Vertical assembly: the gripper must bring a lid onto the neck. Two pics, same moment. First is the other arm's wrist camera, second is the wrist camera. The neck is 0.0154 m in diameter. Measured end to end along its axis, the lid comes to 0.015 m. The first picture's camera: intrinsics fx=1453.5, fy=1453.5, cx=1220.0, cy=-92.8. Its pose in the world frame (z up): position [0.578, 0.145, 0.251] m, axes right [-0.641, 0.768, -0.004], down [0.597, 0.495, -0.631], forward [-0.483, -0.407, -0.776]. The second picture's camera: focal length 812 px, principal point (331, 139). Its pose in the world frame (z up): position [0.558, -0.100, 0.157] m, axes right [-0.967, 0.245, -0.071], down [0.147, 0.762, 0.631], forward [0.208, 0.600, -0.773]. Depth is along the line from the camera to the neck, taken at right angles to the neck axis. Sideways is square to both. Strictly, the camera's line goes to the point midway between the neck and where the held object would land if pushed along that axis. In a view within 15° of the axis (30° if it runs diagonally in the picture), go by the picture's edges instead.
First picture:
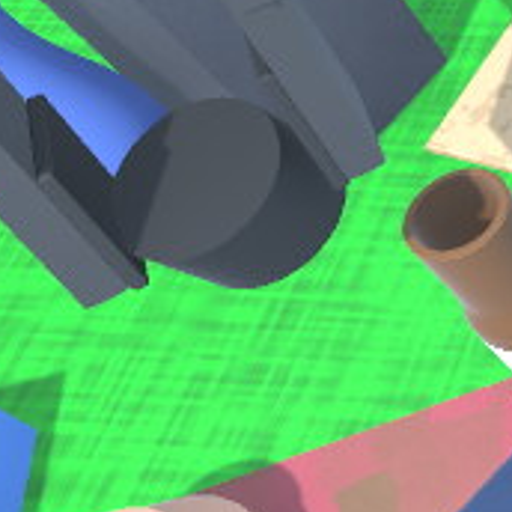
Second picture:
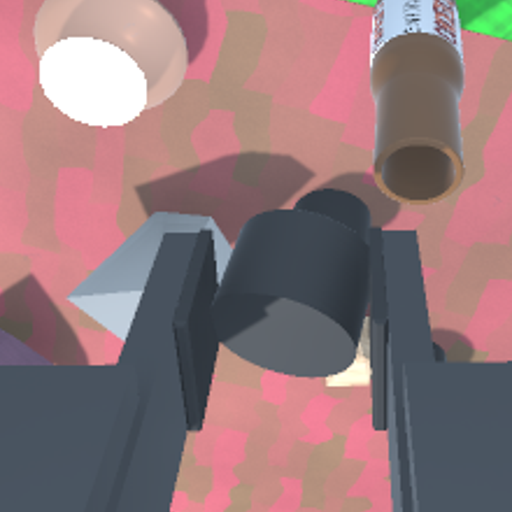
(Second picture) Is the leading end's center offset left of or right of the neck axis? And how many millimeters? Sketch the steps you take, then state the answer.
Leading end at (307, 253), neck at (418, 173)
Gap along the axis ≈ 19.8 mm
Pushed straight on, it lands at (318, 167)
Its miss has a component of 100.2 px left
Scale that way ≈ 5.87 px/mm
Offset = 100.2 / 5.87 = 17.1 mm
Final answer: 17.1 mm left
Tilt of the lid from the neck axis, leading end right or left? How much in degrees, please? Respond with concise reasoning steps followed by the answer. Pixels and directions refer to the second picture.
Leading end at (307, 253)
10 mm back along its center line: (290, 309)
If it were straight, that would be at (300, 305)
The difference has a component of 11.1 px left
At about 6.95 px/mm, that's 11.1 / 6.95 = 1.6 mm
Its rear end leans asin(1.6 / 10) = 9° that way, so its leading end points right
Final answer: 9 degrees right
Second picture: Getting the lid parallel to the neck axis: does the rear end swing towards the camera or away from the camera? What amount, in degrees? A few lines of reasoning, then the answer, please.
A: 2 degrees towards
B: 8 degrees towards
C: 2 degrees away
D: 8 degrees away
If it were straight, the lid would be seen about 48° from end-on
It's seen about 56° from end-on
Its rear end leans 56 - 48 = 8° away from the camera, so its leading end points towards the camera
Final answer: B
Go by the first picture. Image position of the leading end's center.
(268, 210)
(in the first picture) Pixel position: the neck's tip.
(455, 212)
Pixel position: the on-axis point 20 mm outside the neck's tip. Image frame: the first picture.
(396, 145)
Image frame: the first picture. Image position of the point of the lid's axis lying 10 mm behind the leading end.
(219, 188)
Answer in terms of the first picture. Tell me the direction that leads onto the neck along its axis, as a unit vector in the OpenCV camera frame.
[0.00, 0.63, 0.78]
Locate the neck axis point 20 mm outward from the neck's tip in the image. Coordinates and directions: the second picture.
(419, 261)
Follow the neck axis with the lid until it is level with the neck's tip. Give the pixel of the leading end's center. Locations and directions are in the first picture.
(338, 273)
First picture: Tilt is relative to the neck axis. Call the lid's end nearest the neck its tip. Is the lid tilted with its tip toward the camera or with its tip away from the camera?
It's tilted 5° with its tip away from the camera.
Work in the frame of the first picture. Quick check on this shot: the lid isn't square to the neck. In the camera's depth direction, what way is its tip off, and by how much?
Away from the camera, 5°
